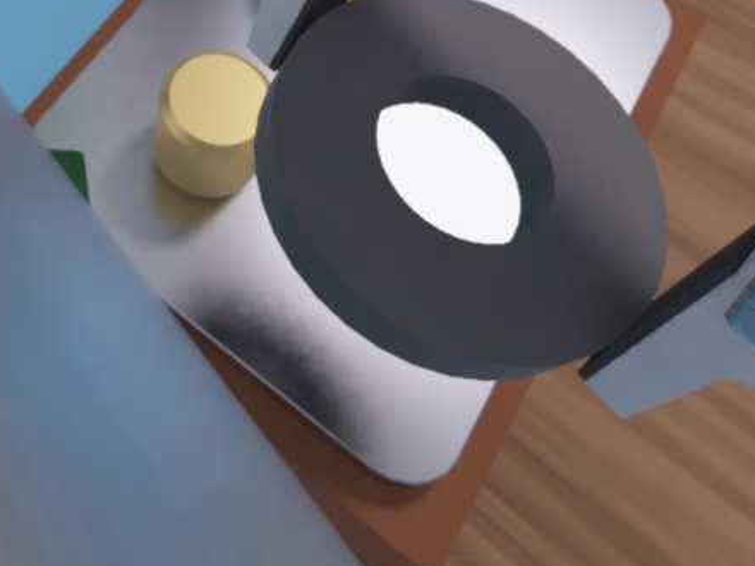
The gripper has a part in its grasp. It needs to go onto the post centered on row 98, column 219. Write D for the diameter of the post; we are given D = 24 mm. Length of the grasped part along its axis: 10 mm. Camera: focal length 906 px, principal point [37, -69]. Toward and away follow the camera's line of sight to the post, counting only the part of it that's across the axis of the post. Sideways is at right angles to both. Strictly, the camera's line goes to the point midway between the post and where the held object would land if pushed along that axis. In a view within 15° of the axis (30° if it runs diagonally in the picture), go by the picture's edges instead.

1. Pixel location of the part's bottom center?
[435, 180]

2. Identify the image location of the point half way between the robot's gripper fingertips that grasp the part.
[429, 189]

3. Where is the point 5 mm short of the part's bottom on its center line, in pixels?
[450, 167]

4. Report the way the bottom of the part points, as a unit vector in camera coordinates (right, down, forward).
[-0.06, 0.58, 0.81]

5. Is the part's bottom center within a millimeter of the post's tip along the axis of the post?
no

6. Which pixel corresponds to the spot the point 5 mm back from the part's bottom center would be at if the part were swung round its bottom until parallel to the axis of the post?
[446, 167]

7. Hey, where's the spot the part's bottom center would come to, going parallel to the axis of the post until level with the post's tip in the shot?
[371, 255]

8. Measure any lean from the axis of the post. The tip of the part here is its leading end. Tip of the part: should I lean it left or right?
Right.

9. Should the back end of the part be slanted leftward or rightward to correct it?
It should be slanted leftward.

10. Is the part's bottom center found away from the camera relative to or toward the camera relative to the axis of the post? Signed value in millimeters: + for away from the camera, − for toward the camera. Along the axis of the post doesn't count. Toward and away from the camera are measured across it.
-14

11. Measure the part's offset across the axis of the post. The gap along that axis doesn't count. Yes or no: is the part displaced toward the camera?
Yes
